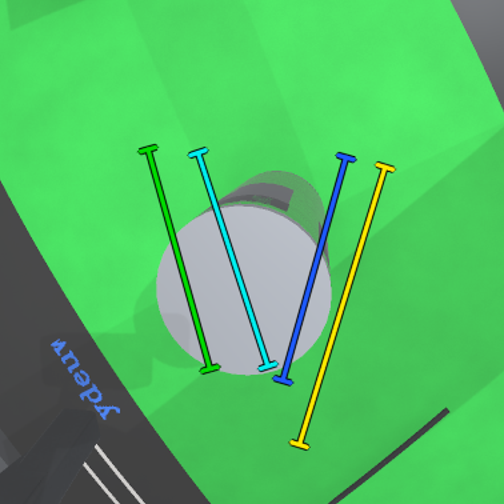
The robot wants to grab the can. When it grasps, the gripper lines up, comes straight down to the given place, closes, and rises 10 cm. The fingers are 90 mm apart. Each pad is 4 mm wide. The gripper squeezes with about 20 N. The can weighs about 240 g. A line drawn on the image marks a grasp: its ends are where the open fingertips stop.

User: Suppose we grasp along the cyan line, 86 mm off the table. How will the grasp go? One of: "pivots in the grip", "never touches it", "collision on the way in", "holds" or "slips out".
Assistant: holds
